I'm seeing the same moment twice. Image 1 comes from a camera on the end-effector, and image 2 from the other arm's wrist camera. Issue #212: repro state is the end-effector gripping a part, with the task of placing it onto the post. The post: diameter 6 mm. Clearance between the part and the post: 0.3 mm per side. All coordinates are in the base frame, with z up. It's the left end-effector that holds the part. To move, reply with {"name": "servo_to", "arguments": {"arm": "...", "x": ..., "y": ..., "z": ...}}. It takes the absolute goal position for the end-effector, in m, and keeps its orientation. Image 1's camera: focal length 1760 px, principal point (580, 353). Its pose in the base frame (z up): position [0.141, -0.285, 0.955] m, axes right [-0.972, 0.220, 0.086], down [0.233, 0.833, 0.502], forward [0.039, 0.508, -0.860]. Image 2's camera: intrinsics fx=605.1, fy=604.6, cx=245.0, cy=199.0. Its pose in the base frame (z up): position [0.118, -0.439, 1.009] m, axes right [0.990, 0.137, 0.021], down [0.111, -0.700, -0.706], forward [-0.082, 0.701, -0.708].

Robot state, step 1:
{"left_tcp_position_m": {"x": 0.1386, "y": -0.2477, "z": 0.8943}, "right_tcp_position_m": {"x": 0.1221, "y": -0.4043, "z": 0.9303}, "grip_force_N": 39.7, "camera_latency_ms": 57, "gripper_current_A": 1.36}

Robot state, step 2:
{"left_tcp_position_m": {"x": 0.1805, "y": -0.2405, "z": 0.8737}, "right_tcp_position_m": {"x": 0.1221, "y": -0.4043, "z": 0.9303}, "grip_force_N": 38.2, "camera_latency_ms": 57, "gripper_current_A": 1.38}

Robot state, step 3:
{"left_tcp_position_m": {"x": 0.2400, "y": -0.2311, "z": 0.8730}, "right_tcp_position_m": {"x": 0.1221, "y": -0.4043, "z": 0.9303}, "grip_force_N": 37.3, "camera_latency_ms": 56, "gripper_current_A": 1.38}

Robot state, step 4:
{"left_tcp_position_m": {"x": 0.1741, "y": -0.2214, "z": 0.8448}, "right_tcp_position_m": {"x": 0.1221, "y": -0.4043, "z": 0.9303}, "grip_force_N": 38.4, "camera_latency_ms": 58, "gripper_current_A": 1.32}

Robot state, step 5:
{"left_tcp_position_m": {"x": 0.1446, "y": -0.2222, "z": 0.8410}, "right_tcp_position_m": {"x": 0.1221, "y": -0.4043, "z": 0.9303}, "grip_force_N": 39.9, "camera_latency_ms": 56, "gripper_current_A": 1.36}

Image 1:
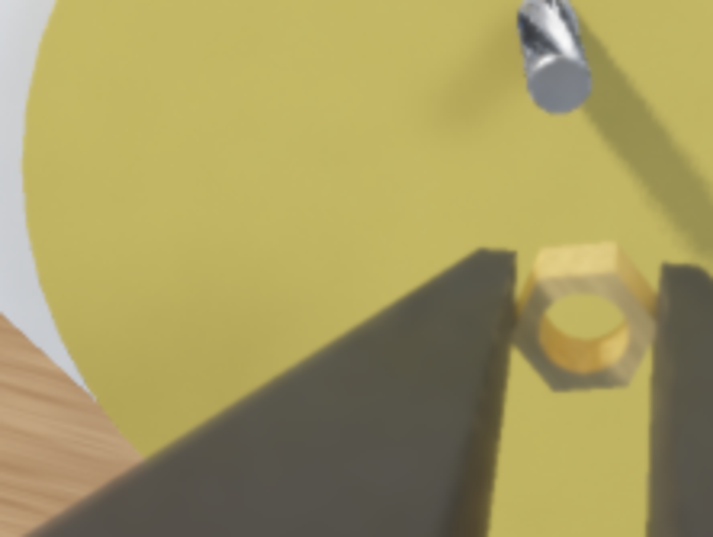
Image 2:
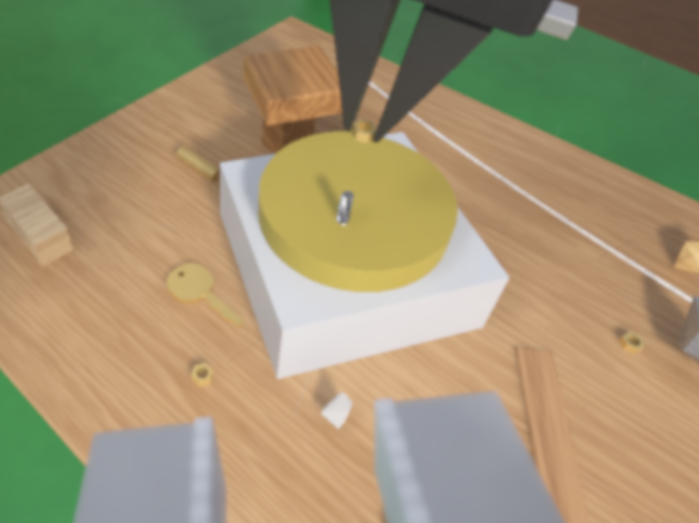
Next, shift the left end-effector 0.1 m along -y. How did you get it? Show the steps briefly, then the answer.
Now at {"x": 0.1446, "y": -0.2222, "z": 0.8410}
Move by {"x": 0.0000, "y": -0.1000, "z": 0.0000}
x: 0.1446 + 0.0000 = 0.1446
y: -0.2222 - 0.1000 = -0.3222
z: 0.8410 + 0.0000 = 0.8410
So: {"name": "servo_to", "arguments": {"arm": "left", "x": 0.1446, "y": -0.3222, "z": 0.8410}}

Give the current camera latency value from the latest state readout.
56 ms

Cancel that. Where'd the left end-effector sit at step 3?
{"x": 0.2400, "y": -0.2311, "z": 0.8730}

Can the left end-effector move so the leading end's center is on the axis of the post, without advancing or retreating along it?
{"name": "servo_to", "arguments": {"arm": "left", "x": 0.1432, "y": -0.2255, "z": 0.8410}}
